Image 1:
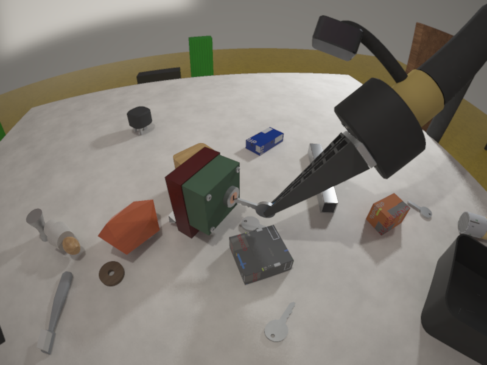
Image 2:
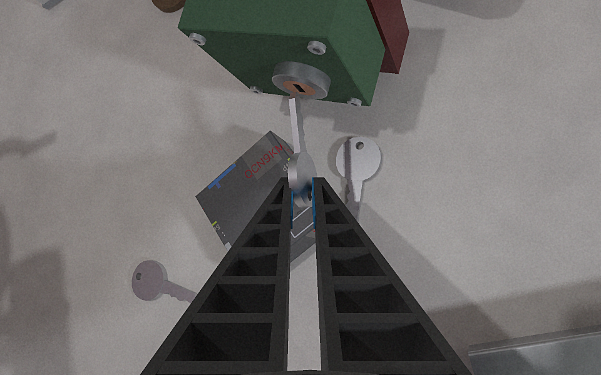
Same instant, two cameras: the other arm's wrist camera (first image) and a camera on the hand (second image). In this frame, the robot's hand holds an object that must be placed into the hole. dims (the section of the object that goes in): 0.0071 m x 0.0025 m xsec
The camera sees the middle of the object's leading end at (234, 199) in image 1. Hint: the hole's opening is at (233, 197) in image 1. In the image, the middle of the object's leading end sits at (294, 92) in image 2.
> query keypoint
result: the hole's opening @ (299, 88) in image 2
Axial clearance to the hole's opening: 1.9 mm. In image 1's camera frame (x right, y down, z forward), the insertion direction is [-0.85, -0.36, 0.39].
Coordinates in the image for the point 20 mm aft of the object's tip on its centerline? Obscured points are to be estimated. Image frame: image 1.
(252, 205)
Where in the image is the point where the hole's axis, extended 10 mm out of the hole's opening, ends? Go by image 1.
(241, 201)
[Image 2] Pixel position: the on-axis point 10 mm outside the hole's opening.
(292, 112)
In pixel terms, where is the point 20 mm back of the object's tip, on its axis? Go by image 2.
(299, 143)
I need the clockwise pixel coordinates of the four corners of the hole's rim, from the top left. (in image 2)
(292, 83), (298, 84), (306, 92), (299, 91)
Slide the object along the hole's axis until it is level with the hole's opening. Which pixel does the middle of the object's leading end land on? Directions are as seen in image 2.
(295, 88)
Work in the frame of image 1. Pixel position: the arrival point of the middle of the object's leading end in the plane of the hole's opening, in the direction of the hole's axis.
(232, 199)
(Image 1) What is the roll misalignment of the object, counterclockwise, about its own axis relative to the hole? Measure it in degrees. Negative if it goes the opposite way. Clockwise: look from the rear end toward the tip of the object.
0
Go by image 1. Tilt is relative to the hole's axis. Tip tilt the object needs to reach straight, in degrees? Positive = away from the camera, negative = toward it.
+20°
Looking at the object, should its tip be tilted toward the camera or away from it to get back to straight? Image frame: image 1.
away
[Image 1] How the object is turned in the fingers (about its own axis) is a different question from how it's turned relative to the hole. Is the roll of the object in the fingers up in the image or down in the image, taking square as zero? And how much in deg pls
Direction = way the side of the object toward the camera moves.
23° down
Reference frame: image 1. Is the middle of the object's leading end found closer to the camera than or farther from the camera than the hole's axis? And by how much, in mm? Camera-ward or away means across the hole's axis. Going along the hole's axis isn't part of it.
1 mm closer
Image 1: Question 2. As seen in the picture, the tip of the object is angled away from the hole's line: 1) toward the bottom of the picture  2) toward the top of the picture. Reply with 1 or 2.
1
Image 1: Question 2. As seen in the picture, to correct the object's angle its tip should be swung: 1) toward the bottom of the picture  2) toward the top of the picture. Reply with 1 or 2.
2
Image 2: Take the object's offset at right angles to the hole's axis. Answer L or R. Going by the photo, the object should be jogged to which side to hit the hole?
R
